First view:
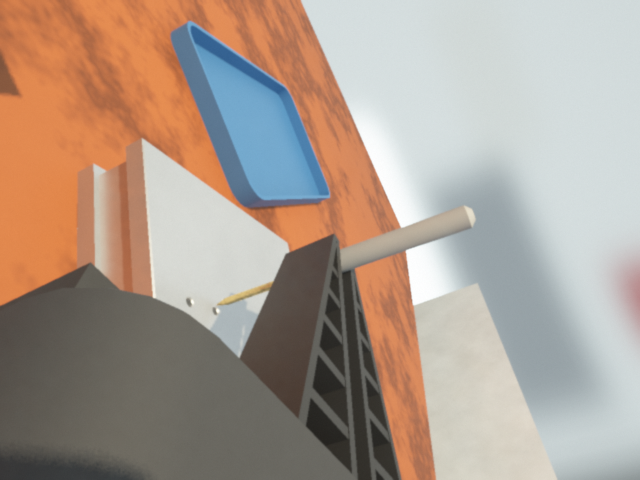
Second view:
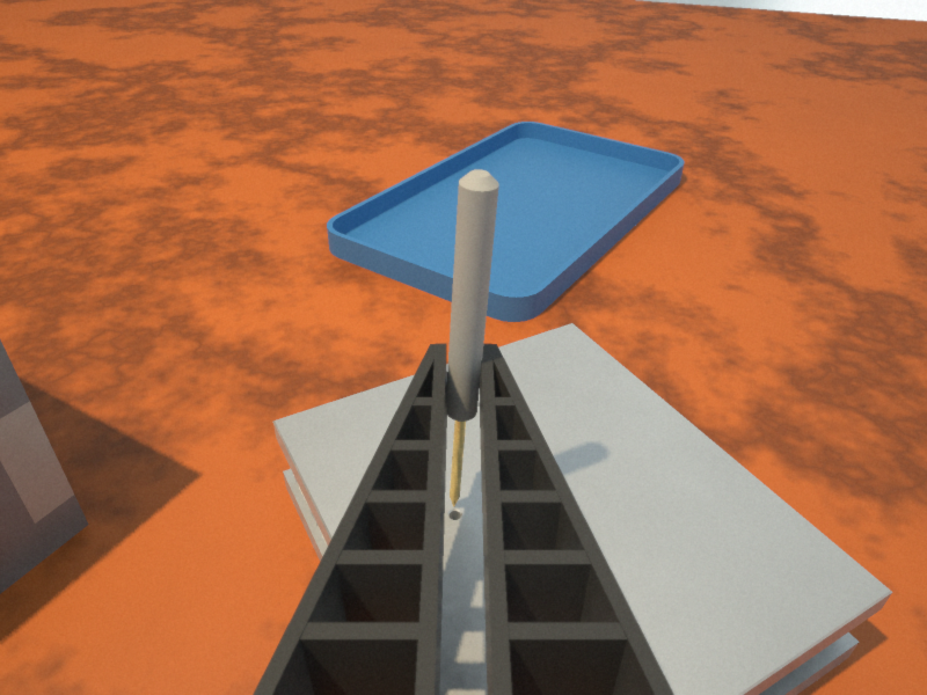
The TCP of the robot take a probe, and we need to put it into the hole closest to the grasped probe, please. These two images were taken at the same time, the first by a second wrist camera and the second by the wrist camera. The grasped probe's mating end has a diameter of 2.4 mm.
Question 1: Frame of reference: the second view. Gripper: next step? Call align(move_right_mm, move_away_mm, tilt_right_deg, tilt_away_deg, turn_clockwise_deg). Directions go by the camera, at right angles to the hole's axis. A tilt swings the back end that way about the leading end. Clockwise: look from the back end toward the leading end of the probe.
align(0.3, -2.3, -2, 0, 0)
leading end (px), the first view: [216, 304]
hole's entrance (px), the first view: [215, 310]
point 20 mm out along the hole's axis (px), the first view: [271, 289]
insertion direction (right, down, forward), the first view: [-0.89, 0.36, 0.27]
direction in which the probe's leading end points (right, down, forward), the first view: [-0.91, 0.34, 0.24]
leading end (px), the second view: [453, 506]
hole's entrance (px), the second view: [454, 514]
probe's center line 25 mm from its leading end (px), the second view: [459, 427]
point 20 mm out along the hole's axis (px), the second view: [456, 452]
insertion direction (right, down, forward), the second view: [-0.02, 0.80, 0.60]
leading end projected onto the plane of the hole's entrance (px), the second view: [453, 506]
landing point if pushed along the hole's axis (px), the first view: [216, 305]
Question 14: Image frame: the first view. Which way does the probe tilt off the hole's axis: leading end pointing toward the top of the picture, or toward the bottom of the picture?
up
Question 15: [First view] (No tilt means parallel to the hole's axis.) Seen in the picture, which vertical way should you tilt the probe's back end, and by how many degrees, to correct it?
Up, 2°
